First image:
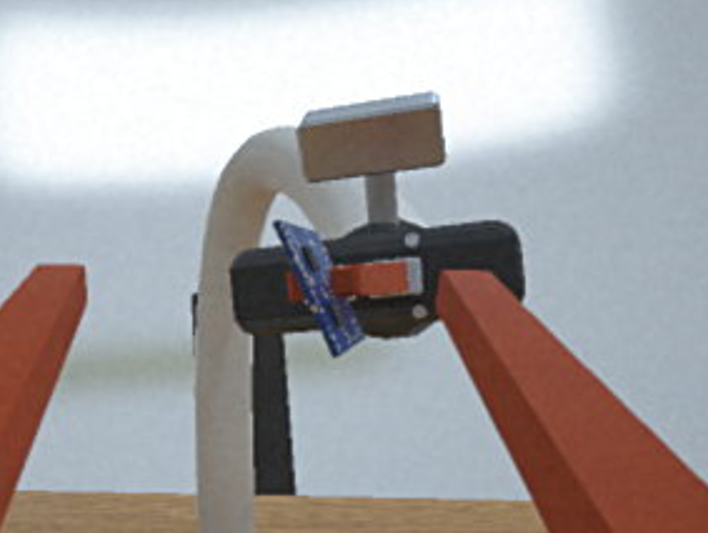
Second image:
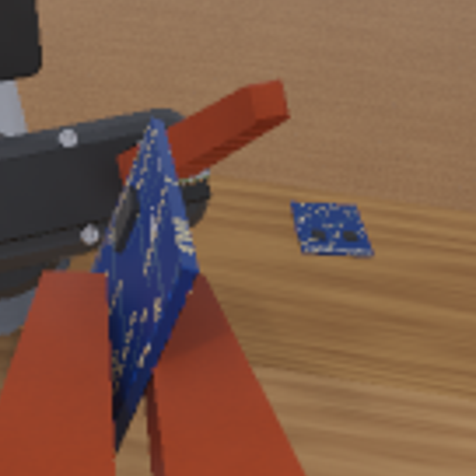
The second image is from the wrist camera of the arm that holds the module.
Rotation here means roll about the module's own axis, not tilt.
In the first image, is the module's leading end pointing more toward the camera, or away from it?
Toward
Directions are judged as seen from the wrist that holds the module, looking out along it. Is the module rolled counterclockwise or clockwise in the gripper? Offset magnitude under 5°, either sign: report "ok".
Clockwise
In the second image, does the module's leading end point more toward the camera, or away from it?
Away
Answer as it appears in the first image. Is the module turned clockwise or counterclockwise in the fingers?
Counterclockwise
